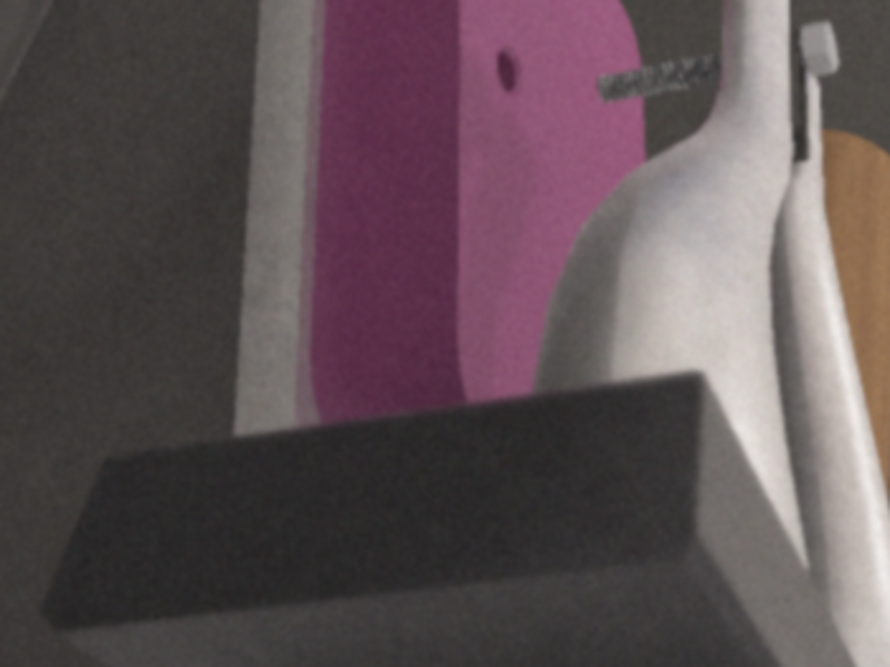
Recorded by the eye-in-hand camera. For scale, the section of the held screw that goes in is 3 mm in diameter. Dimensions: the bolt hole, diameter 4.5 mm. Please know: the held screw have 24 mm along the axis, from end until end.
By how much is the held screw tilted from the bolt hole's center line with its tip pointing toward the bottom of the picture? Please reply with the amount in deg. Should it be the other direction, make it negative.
+1

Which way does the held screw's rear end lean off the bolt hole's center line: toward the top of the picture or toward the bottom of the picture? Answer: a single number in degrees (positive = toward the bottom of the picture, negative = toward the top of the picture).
-1

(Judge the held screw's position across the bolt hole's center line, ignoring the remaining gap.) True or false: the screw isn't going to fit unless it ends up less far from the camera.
False

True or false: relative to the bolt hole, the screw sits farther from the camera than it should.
False

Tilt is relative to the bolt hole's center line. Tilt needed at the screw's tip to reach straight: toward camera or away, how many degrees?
Away, 6°

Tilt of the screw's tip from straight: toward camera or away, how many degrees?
Toward, 6°

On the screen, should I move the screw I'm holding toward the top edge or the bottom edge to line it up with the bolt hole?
top

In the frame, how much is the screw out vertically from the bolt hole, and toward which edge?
3.5 mm, toward the bottom edge

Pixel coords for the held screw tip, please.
[601, 89]

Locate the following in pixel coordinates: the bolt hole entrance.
[510, 71]

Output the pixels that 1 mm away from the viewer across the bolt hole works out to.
4.4

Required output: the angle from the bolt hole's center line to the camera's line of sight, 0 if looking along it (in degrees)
63 deg

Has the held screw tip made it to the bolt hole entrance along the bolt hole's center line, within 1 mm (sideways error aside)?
no

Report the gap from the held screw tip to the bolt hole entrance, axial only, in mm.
11.7 mm

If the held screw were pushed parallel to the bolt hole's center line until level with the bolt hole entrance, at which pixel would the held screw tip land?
[498, 107]

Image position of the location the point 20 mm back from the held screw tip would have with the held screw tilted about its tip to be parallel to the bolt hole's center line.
[791, 57]

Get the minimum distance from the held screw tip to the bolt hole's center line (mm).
5.3 mm
